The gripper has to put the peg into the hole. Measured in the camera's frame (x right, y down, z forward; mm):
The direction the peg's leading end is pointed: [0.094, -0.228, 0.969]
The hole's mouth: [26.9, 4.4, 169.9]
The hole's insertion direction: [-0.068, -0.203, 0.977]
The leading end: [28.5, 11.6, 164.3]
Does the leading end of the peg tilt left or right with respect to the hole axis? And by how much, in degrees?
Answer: right, 9°

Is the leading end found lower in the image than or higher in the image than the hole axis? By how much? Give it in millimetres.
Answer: lower, 5.9 mm

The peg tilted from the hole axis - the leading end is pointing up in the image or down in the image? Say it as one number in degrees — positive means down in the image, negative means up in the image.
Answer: -1

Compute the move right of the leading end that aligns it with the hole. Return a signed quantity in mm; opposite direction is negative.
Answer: -1.1
